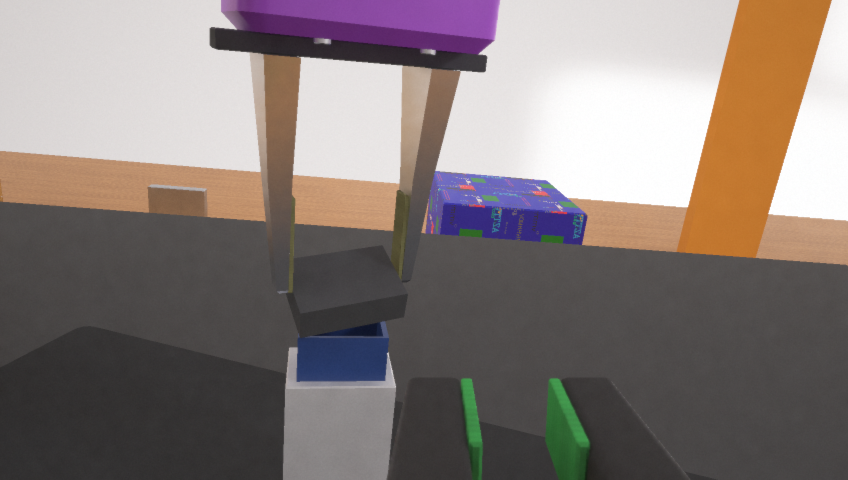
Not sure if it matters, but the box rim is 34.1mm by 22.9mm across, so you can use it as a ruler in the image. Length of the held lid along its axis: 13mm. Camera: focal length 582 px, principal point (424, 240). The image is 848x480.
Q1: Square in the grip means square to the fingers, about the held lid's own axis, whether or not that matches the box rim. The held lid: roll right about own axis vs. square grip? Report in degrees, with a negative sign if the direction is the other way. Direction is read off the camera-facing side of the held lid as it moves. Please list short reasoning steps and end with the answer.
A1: Across its bottom, its midline runs from (290, 310) to (391, 292)
Square in the fingers, that would run from (290, 309) to (391, 292)
So it's rolled about 1° right
Answer: 1

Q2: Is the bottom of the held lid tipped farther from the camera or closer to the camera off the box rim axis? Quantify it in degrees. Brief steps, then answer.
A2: Bottom at (342, 301)
10 mm back along its center line: (344, 282)
If it were straight, that would be at (344, 276)
The difference has a component of 3.5 px closer to the camera
At about 1.03 px/mm, that's 3.5 / 1.03 = 3.4 mm
Its rear end leans asin(3.4 / 10) = 20° that way, so its bottom points farther from the camera
Answer: 20° farther

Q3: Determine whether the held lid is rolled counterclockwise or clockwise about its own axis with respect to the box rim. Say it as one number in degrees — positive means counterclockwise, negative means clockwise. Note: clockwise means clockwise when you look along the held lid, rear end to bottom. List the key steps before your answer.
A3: Across its bottom, its midline runs from (290, 310) to (391, 292)
Matched to the box rim, that would run from (289, 300) to (394, 301)
So it's rolled about 15° counterclockwise
Answer: 15

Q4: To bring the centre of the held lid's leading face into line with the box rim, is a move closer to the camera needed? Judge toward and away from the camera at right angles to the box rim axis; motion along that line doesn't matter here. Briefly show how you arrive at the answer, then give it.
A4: Bottom at (342, 301), box rim at (342, 323)
Gap along the axis ≈ 11.1 mm
Pushed straight on, it lands at (341, 327)
Its miss has a component of 3.4 px closer to the camera
Scale that way ≈ 1.18 px/mm
Offset = 3.4 / 1.18 = 2.9 mm
Answer: No

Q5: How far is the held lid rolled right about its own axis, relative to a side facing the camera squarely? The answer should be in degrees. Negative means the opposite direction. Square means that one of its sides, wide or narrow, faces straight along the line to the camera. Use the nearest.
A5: 20
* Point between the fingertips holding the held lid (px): (343, 284)
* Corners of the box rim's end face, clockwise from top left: (299, 310), (382, 311), (389, 338), (297, 337)
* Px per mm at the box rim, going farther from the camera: 1.2
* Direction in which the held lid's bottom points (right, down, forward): [-0.14, 0.78, 0.62]
